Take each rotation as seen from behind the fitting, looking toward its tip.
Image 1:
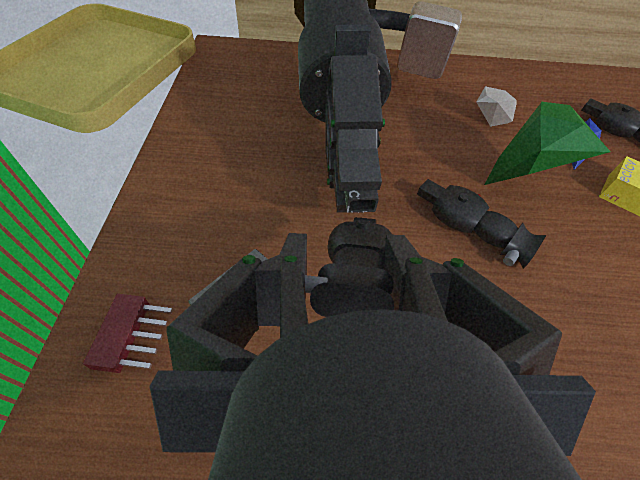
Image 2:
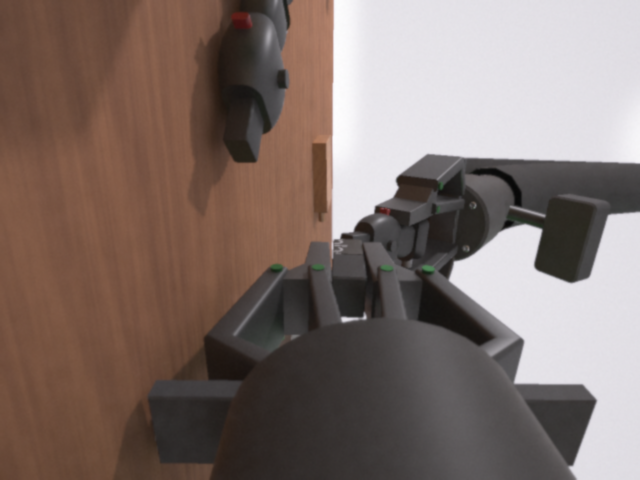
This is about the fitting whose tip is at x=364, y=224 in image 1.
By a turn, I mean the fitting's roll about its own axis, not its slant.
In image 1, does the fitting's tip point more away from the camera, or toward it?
away
